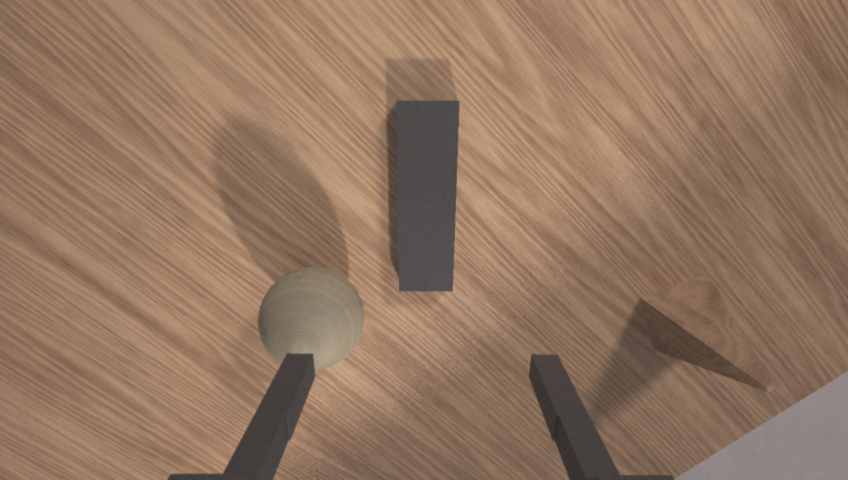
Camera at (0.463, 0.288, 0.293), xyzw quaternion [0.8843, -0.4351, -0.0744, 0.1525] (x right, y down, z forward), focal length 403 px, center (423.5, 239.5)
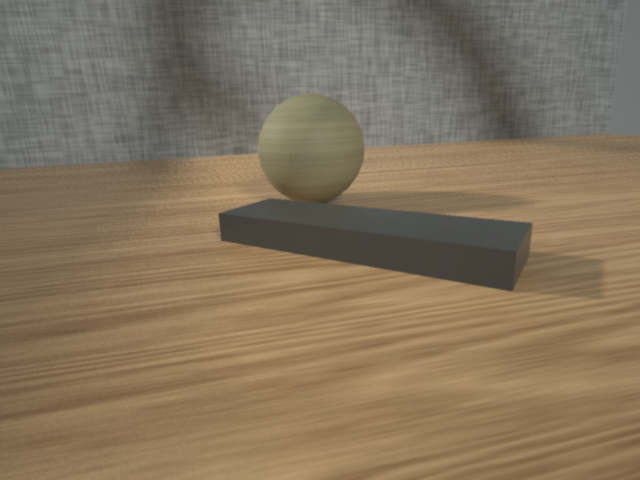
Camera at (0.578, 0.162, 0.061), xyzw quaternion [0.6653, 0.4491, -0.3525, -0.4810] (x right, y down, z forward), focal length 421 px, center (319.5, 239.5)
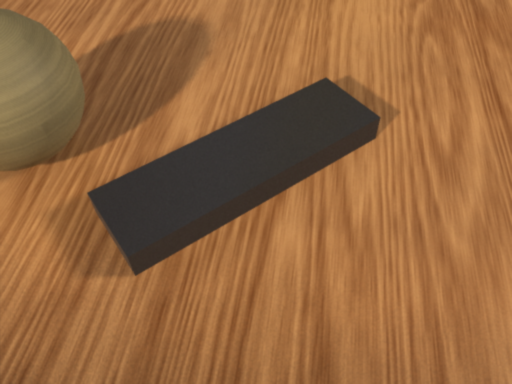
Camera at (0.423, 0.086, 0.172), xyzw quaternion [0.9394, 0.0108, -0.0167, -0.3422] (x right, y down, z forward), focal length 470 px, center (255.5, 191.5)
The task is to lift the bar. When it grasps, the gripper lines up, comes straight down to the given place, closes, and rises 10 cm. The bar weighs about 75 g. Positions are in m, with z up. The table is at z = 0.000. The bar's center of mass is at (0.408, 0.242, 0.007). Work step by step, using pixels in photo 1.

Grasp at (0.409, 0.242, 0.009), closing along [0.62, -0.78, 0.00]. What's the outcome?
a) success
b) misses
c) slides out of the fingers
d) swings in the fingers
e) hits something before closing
Open fingertips: (364, 202) and (490, 200)
Their height above the table: 0.009 m
Way in: clear.
The fingers overlap it by 0.005 m from their tips.
Width at the pads: 0.041 m
Once gripped, the pads press on it head-on.
Weight: about 75 g
Center of mass: (426, 201), 0.000 m horizontally from the middle of where it's gripped
The pads can hold that.
Answer: a
